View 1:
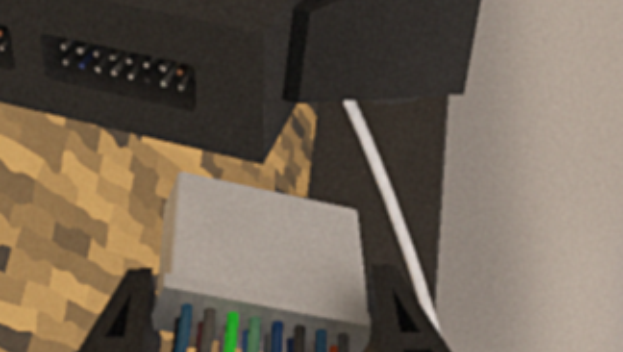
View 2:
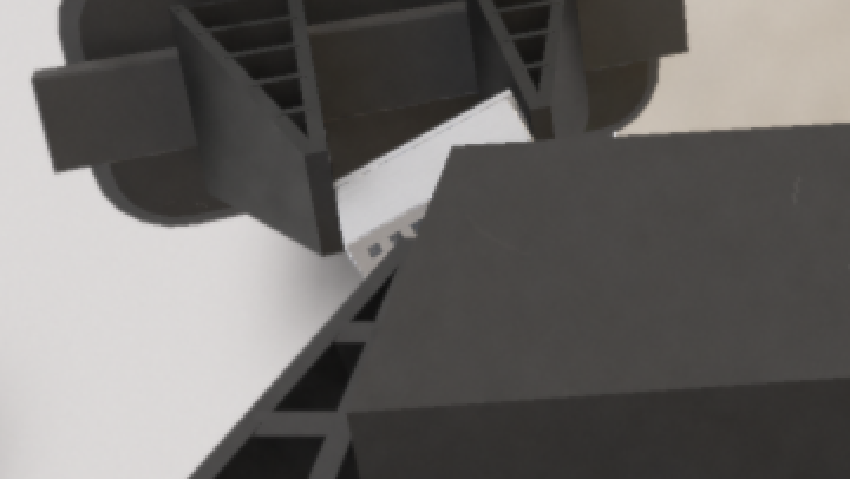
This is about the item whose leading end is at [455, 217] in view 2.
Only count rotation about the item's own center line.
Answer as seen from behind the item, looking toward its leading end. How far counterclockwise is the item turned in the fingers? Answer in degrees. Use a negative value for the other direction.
-19

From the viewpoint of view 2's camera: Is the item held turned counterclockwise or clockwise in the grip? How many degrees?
19° counterclockwise

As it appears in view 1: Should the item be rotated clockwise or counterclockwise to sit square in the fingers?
counterclockwise

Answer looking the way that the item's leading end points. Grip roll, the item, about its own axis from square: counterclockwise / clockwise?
clockwise
